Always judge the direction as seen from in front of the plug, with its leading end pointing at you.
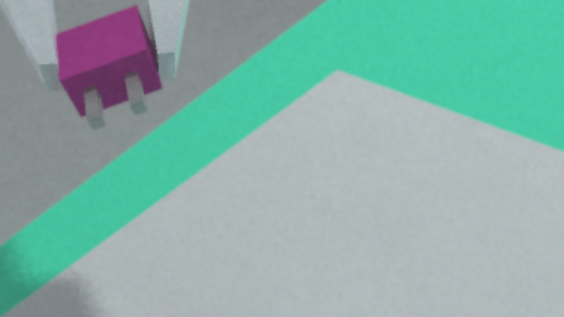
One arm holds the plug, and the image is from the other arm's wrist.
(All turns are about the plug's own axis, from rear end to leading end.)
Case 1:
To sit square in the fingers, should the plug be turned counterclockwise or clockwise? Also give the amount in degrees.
Clockwise, 15.2°
